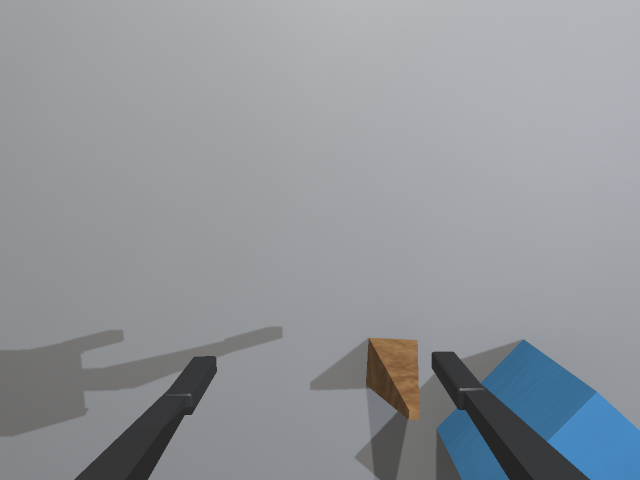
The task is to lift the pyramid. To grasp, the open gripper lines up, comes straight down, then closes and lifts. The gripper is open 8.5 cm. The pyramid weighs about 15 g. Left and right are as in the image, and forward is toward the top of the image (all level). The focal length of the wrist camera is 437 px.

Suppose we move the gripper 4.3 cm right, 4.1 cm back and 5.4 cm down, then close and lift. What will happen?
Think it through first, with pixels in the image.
Open fingertips: [323, 399] and [484, 396]
Their height above the table: 4.9 cm
Way in: clear.
The fingers overlap it by 1.9 cm from their tips.
Width at the pads: 1.1 cm
Once gripped, the pads press on it about 10° from head-on.
Weight: about 15 g
Center of mass: [396, 375], 0.0 cm horizontally from the middle of where it's gripped
The pads can hold that.
Answer: It's held firmly, and lifts cleanly.
